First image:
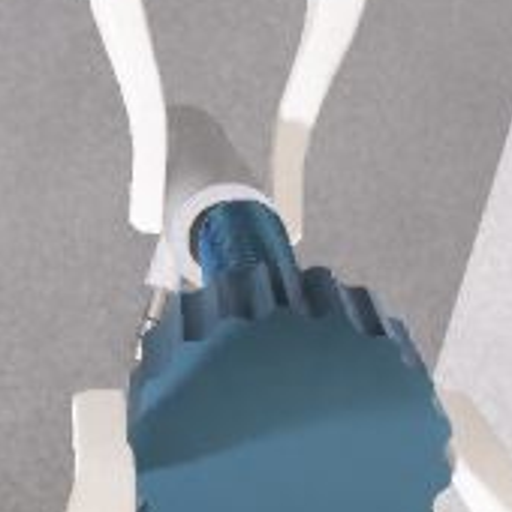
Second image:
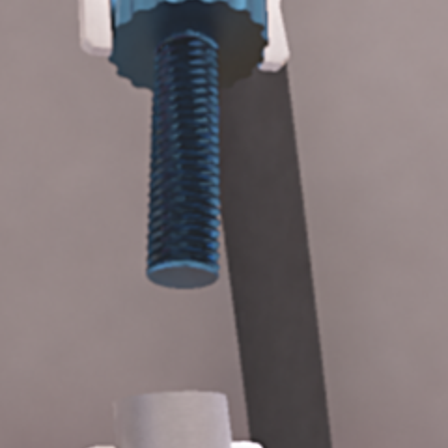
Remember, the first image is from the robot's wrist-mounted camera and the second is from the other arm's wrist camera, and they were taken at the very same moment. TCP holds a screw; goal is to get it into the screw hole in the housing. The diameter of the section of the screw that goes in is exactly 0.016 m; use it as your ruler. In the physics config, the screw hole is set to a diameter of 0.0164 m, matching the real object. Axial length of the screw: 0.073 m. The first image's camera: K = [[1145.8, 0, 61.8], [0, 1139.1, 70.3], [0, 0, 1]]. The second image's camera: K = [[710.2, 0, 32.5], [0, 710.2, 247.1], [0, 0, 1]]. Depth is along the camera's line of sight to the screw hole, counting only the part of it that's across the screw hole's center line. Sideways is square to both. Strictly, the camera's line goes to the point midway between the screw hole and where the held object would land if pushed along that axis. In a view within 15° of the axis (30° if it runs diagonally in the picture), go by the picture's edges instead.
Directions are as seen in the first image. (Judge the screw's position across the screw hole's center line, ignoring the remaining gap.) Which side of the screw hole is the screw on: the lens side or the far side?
the lens side
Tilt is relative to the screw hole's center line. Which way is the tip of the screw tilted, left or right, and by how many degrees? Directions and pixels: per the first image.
Right, 6 degrees
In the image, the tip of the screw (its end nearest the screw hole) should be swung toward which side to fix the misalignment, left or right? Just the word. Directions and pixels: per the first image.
left
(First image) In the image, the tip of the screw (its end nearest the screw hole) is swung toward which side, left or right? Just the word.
right
